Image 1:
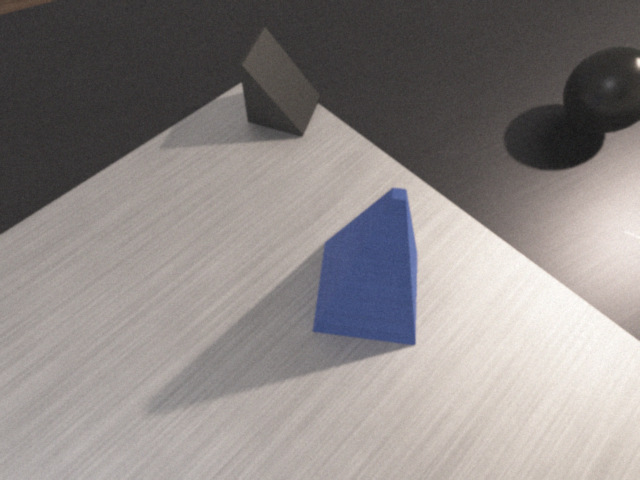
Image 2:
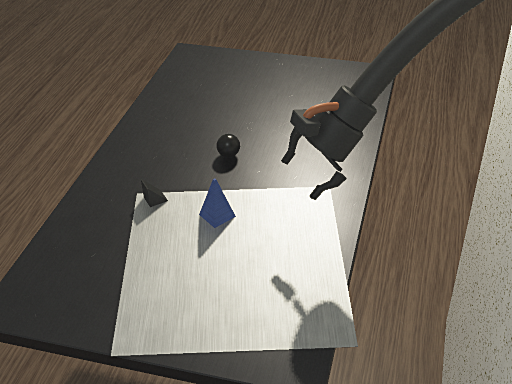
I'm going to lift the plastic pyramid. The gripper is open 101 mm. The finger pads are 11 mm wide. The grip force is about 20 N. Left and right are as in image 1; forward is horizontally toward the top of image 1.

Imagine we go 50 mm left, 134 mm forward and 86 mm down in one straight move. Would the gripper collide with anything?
No.
